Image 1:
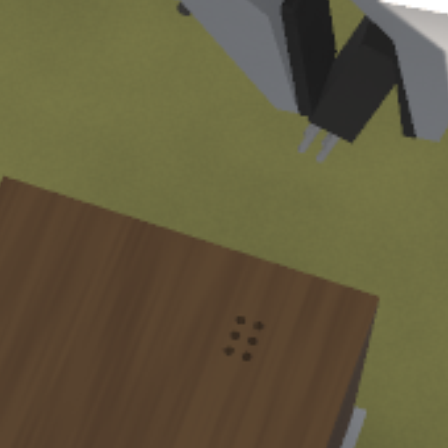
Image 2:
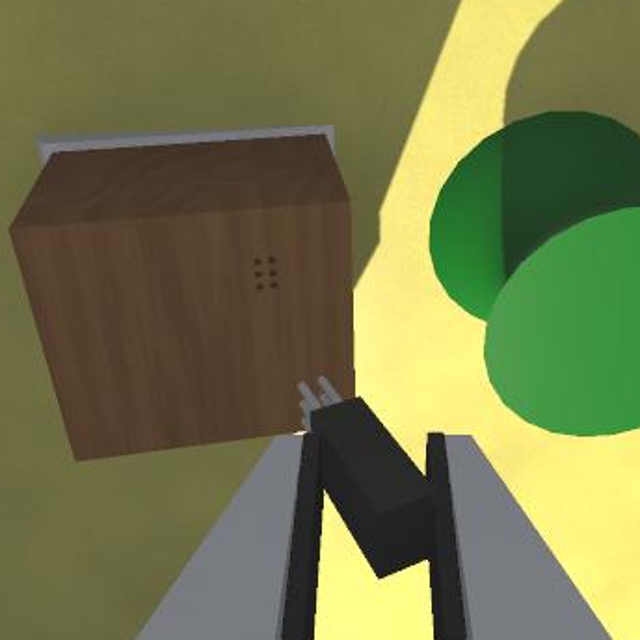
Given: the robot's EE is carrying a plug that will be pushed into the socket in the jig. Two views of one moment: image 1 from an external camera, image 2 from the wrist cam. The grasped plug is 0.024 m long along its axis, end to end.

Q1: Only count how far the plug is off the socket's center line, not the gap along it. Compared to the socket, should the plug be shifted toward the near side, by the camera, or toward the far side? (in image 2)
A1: Toward the far side, 5.8 mm.

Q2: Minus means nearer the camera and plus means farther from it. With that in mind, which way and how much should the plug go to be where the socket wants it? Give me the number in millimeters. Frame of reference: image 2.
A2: +5.8 mm

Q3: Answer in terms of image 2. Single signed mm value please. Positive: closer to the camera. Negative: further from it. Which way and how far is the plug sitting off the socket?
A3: 5.8

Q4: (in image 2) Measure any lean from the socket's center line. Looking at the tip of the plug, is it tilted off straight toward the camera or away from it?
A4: Away

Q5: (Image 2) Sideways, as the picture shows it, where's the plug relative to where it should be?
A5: Too far right

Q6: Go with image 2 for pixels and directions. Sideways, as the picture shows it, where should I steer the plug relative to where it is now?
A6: Further left

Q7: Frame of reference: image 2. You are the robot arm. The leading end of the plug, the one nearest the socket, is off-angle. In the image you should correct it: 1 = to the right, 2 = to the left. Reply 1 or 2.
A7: 1

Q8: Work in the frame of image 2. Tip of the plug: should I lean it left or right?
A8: Right.

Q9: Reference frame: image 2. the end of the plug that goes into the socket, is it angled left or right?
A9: left
